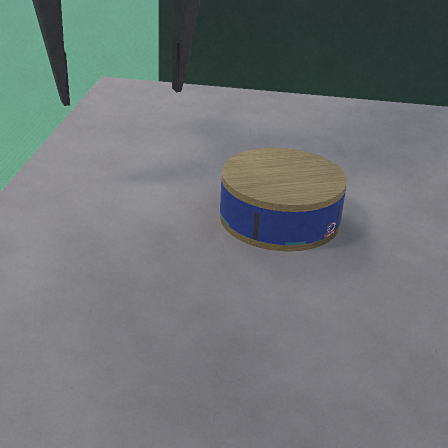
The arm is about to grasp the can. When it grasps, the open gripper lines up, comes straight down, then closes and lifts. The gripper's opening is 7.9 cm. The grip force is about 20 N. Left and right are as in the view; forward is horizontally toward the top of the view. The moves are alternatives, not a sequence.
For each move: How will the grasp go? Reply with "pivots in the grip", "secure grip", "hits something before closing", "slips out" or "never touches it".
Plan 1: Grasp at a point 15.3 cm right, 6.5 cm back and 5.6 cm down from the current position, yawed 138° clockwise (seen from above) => slips out
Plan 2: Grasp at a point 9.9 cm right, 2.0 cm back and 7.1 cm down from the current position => hits something before closing
